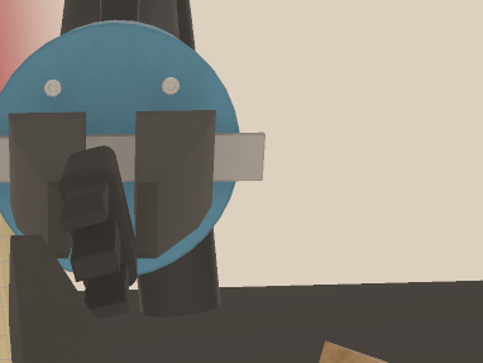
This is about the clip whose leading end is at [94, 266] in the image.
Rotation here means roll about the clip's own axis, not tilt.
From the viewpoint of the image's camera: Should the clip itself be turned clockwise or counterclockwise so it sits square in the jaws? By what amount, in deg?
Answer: clockwise, 14°
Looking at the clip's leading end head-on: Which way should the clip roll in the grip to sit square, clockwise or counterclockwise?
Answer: clockwise
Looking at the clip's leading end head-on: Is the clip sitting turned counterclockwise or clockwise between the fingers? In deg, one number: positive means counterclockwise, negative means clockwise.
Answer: 14
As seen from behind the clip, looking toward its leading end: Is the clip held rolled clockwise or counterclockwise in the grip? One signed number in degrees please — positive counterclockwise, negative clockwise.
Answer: -14
